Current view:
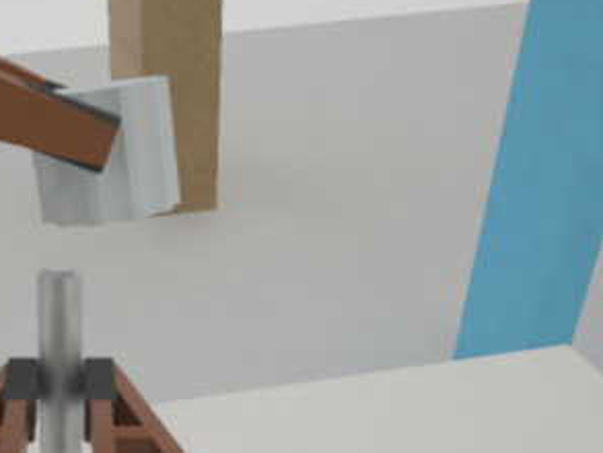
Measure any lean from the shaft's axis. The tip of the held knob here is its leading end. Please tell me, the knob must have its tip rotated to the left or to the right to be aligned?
To the left.

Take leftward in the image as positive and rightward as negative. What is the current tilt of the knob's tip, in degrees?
-8°

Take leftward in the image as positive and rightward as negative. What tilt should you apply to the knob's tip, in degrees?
8°

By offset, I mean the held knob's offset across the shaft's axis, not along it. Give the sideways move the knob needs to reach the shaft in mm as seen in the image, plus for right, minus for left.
-8.9 mm
